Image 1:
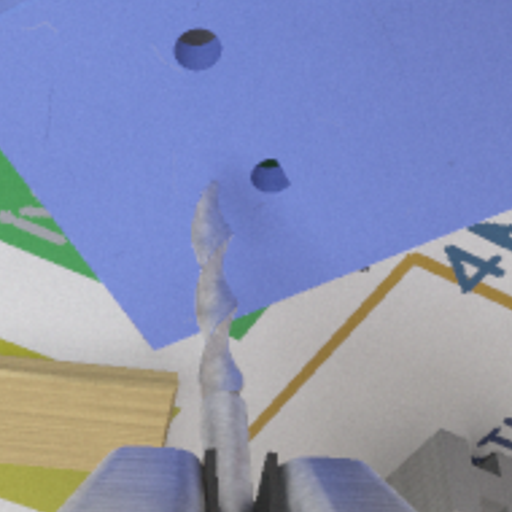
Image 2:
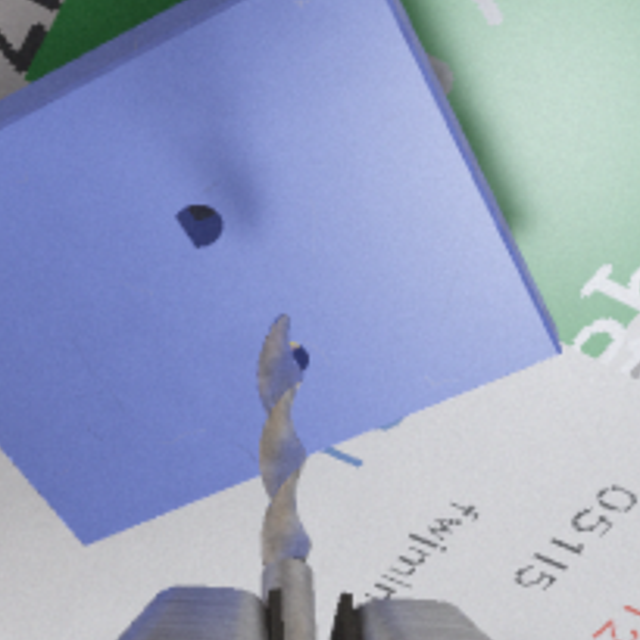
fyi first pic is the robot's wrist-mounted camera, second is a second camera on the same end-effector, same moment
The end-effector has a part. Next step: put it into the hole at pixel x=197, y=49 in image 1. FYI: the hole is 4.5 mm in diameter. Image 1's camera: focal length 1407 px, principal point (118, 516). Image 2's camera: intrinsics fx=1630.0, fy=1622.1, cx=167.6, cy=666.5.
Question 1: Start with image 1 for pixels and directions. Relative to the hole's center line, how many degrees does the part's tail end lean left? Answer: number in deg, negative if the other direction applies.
-1
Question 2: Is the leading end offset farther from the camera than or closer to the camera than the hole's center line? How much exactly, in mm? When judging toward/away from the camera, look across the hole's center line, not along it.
farther, 10.2 mm
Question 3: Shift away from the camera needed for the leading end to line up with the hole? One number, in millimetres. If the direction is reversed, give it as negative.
-10.2
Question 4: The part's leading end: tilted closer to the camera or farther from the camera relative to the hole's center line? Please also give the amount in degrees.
farther, 1 degree
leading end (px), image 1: (209, 195)
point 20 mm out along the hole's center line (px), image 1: (202, 183)
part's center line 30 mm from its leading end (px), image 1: (224, 421)
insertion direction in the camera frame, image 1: [0.01, -0.78, 0.63]
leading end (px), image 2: (278, 331)
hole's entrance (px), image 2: (284, 360)
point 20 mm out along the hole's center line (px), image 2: (293, 508)
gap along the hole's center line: 8.8 mm
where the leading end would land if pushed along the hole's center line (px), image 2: (275, 269)
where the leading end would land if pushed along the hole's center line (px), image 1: (207, 139)
